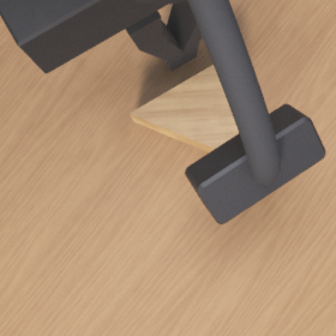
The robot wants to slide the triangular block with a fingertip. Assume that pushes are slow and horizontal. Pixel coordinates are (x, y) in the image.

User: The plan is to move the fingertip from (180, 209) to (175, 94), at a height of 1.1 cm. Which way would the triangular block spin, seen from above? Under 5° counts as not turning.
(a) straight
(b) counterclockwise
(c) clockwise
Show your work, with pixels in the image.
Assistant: In the image, it goes mostly up.
The center of mass is at (201, 112).
The push's line passes left of the center of mass.
Pushing up, left of the center of mass, turns it clockwise.
Answer: c
